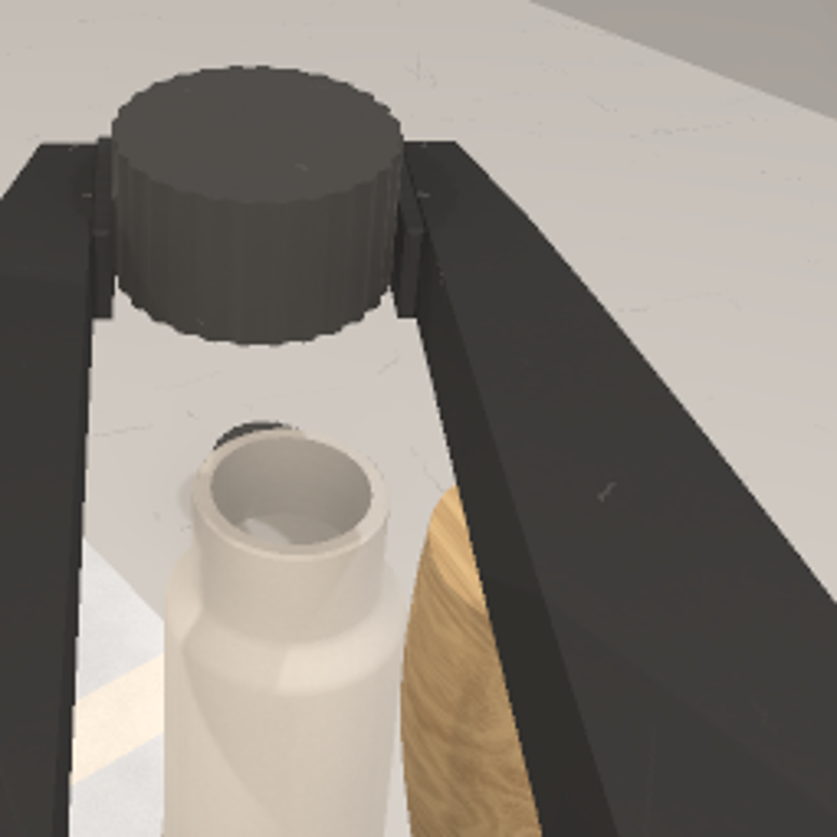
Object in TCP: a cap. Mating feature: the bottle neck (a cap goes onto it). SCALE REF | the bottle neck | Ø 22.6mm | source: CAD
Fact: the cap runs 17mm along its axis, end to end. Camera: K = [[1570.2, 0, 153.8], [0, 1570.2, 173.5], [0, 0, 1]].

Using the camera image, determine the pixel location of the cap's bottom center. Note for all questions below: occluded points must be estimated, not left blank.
(251, 264)

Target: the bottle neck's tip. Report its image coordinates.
(291, 488)

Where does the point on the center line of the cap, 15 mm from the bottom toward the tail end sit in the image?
(256, 142)

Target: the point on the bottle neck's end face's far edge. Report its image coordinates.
(292, 428)

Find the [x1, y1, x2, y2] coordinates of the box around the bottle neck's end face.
[197, 428, 385, 555]

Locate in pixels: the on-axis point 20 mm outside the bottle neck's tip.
(298, 347)

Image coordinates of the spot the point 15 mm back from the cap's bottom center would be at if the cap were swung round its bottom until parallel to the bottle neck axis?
(256, 142)

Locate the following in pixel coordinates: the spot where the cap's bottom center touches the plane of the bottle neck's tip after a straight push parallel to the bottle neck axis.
(245, 468)

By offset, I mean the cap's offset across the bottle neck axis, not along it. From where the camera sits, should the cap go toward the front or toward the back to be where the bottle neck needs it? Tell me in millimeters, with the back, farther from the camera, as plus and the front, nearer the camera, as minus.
-3 mm

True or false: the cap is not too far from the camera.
False

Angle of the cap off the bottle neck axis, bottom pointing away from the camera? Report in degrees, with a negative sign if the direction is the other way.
0

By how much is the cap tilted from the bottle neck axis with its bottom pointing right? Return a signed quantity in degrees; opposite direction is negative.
0
